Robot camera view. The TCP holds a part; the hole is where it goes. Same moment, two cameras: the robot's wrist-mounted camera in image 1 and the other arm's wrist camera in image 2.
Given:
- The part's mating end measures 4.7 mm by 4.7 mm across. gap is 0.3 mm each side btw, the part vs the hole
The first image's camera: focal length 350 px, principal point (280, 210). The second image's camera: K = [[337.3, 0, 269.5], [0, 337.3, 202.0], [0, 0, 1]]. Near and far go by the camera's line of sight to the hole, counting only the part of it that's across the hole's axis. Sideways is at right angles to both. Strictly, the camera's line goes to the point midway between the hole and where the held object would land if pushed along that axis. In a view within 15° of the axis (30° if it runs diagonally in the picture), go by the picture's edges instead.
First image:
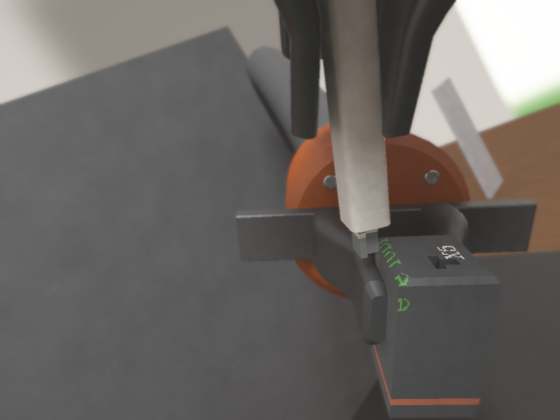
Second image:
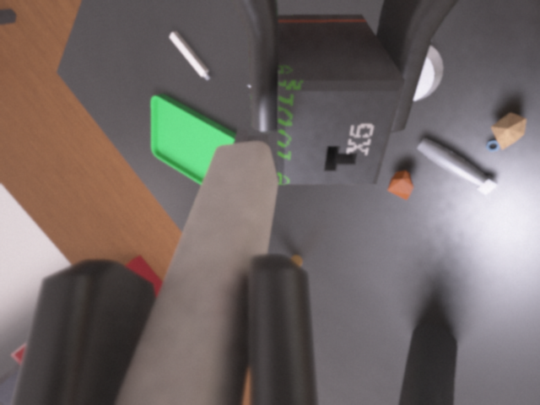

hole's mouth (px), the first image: (444, 261)
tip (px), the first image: (367, 252)
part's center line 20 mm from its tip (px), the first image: (359, 165)
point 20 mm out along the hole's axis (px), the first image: (456, 168)
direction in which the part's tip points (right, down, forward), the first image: [0.17, 0.92, 0.36]
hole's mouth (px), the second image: (340, 158)
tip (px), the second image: (254, 139)
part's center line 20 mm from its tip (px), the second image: (230, 229)
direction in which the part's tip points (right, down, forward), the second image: [0.12, -0.70, 0.70]
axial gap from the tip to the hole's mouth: 1 mm
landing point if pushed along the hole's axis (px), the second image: (255, 137)
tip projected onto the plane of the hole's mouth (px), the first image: (367, 254)
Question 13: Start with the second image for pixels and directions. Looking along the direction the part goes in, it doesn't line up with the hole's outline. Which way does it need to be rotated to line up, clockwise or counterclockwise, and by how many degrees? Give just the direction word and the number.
clockwise 12
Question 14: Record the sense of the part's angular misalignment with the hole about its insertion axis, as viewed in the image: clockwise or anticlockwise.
anticlockwise
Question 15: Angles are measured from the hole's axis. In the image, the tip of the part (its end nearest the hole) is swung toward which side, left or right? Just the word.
right
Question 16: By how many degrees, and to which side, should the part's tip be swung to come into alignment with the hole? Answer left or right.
6 degrees, left
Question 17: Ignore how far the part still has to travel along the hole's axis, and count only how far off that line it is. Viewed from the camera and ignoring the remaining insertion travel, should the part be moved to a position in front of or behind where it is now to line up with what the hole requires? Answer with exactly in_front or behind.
behind
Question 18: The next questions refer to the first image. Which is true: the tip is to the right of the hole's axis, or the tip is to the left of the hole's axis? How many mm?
16 mm left
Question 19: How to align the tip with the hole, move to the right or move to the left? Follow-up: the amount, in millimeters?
16 mm right
